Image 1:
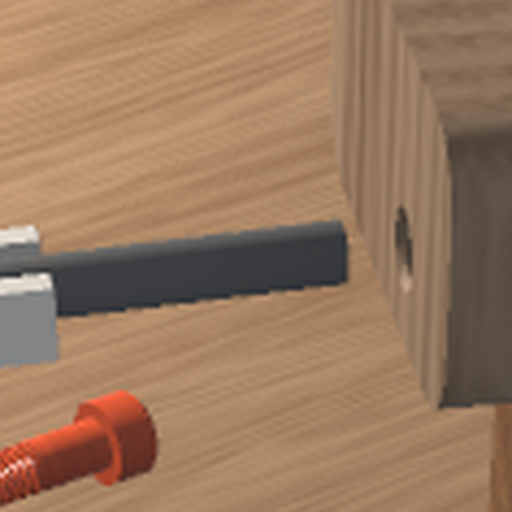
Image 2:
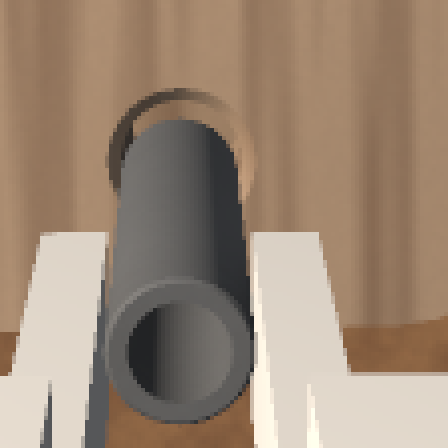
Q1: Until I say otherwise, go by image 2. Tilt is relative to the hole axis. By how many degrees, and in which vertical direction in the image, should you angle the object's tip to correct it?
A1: 2° down
